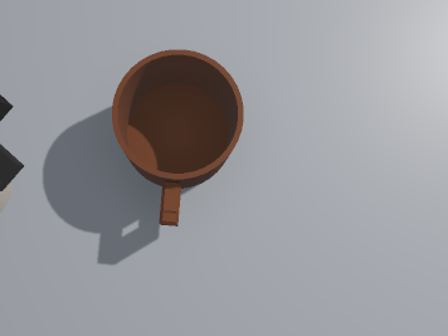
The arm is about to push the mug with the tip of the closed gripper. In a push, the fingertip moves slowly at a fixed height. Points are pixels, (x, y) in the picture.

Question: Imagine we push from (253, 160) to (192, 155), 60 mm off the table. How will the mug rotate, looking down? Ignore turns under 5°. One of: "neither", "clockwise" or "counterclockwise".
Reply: clockwise
